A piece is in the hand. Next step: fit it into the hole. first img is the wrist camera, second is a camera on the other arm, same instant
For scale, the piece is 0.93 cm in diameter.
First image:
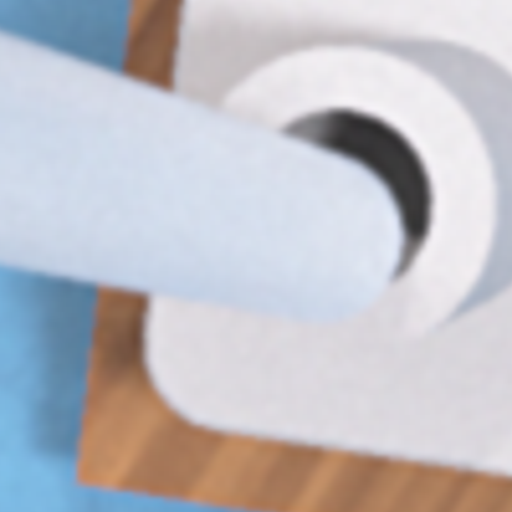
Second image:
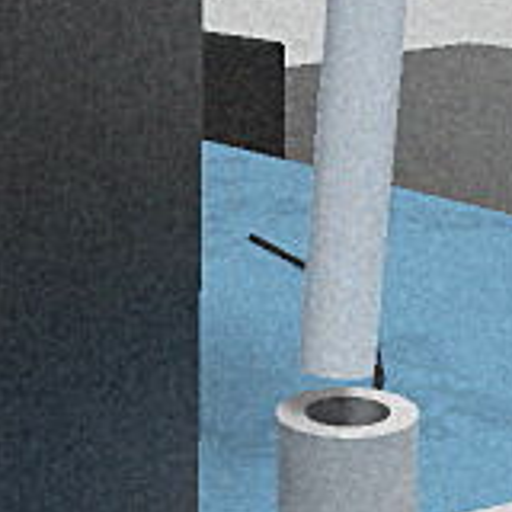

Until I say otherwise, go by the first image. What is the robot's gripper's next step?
Tilt the piece's back end 3° to the right and 8° toward the bottom of the picture, pivoting on its tip. Move the piece 1.6 mm toward the top of the picture. Then slide it straight in.
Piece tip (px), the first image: [317, 238]
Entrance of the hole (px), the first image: [339, 202]
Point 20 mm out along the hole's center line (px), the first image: [264, 226]
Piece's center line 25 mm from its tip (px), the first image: [193, 204]
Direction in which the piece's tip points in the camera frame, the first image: [0.34, 0.09, 0.94]
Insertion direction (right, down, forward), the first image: [0.30, -0.05, 0.95]
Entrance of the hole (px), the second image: [347, 411]
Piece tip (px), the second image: [335, 369]
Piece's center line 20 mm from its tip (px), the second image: [349, 205]
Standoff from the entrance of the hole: 5.7 mm
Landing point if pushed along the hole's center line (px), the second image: [335, 413]
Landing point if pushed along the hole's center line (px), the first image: [337, 231]
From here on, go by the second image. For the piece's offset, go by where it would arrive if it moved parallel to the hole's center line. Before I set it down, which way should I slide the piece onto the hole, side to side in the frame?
Right
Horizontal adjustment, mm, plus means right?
1.4 mm
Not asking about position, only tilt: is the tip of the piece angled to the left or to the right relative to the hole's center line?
Left
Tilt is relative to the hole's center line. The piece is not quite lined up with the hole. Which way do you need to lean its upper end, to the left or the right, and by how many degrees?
To the left, 5°
